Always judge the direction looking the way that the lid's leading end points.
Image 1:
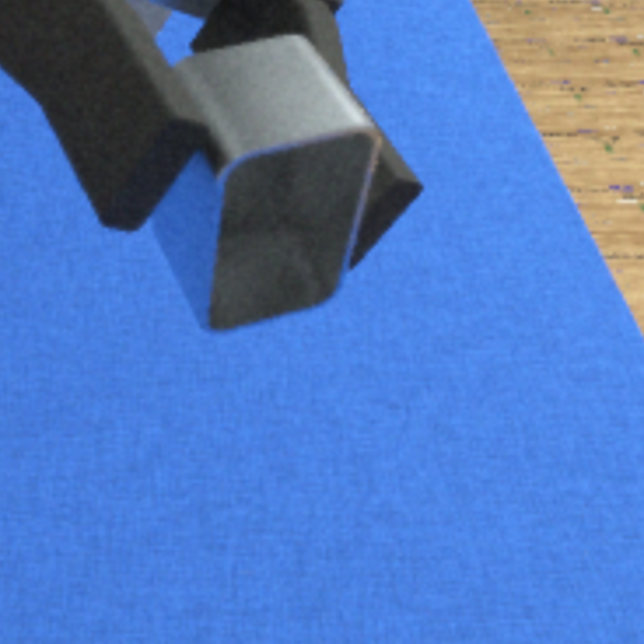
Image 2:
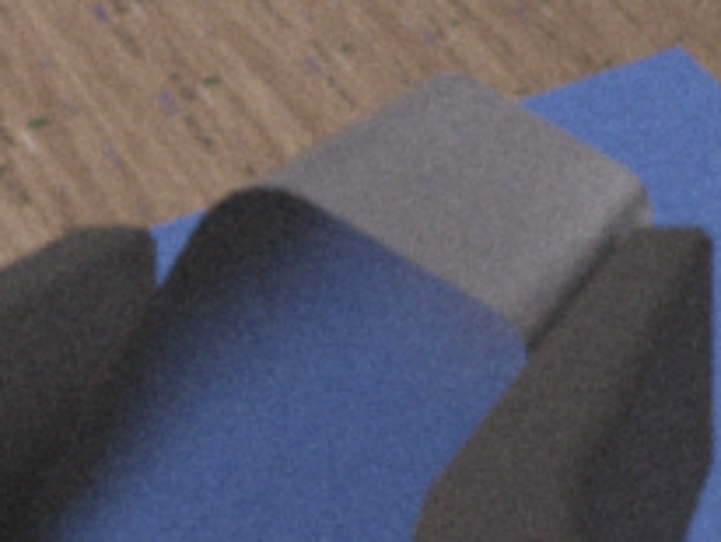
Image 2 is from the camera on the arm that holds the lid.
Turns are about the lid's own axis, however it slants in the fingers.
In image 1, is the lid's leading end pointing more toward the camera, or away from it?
toward

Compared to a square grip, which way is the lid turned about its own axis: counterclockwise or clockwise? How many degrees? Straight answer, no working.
clockwise, 31°
